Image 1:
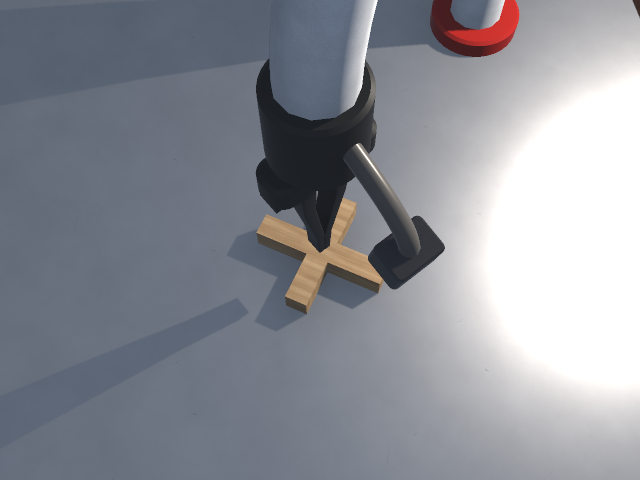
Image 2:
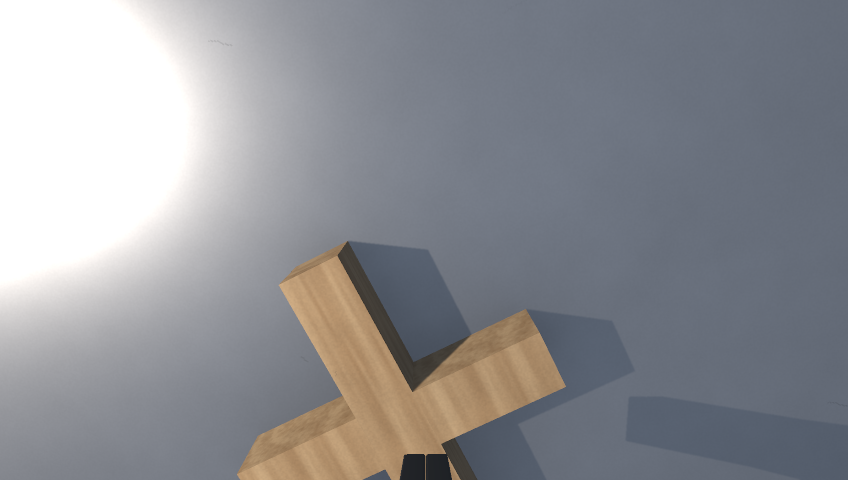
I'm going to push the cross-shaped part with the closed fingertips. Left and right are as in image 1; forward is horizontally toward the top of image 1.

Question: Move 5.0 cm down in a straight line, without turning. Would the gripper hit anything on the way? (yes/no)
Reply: yes
